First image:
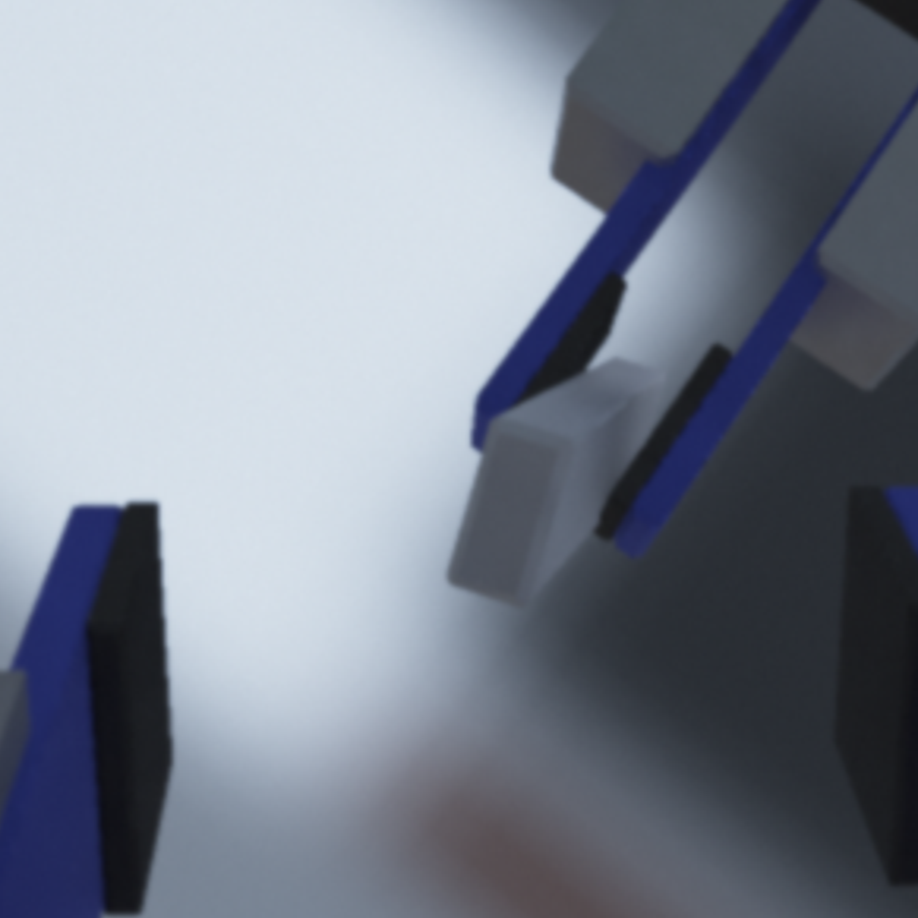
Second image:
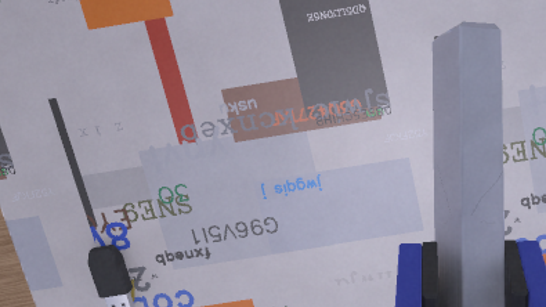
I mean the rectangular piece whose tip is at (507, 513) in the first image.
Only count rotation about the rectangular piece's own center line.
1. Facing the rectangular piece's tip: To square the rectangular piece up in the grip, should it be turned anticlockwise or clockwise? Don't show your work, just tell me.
Clockwise
